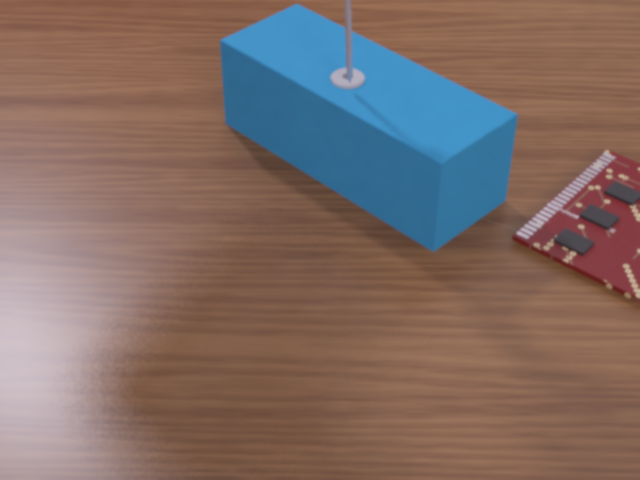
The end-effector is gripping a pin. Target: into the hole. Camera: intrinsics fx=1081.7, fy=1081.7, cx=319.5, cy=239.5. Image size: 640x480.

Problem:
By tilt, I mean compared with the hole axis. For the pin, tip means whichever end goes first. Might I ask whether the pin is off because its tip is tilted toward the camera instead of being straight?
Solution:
Yes

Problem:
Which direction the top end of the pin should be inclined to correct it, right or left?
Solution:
It should be inclined to the right.

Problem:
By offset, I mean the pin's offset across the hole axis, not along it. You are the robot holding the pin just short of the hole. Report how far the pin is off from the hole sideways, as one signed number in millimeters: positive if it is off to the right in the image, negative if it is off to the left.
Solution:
+1 mm

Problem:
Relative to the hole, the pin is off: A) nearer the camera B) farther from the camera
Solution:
A
